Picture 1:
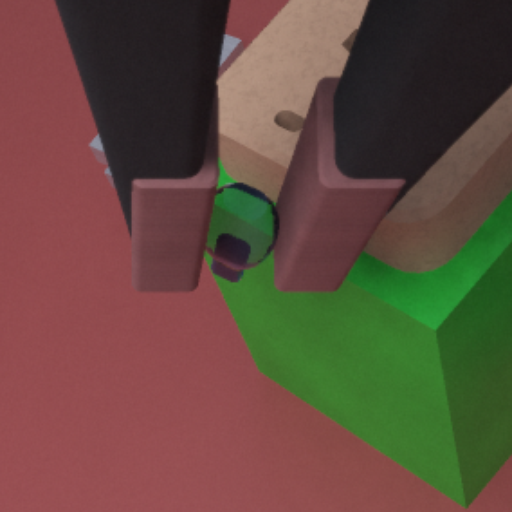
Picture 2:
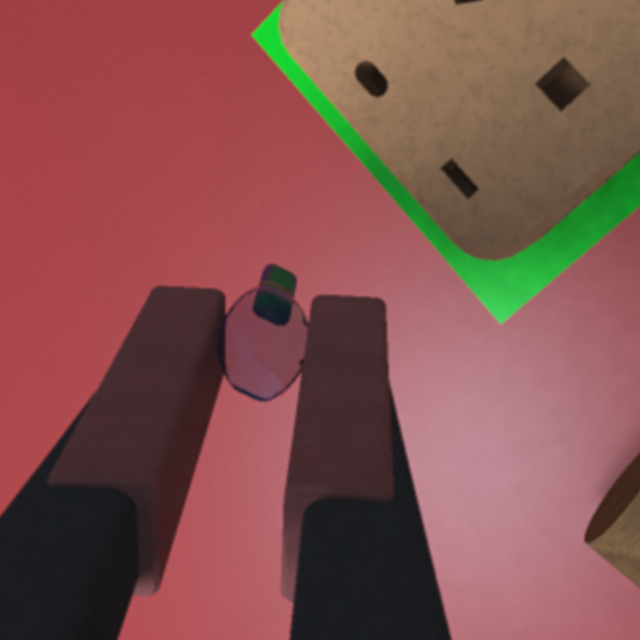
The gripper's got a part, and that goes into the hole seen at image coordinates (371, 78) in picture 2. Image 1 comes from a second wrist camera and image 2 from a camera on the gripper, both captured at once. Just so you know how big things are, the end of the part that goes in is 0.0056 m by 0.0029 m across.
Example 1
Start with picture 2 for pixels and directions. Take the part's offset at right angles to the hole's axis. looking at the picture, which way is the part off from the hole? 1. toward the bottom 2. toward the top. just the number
1

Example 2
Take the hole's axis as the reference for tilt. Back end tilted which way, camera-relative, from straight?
Toward the camera.

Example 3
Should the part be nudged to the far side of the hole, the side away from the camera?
No

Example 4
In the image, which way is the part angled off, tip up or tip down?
Tip up

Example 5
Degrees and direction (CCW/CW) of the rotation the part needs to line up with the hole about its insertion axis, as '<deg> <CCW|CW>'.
15.7 CW

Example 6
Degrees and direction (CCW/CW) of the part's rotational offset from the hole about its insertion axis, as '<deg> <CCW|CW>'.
15.7 CCW

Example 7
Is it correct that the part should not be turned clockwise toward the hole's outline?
No

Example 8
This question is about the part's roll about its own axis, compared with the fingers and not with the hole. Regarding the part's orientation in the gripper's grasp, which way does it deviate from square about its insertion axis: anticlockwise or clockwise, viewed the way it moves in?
Clockwise

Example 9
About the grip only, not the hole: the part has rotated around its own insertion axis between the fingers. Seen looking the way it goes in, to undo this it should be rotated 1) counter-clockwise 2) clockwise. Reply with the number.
1
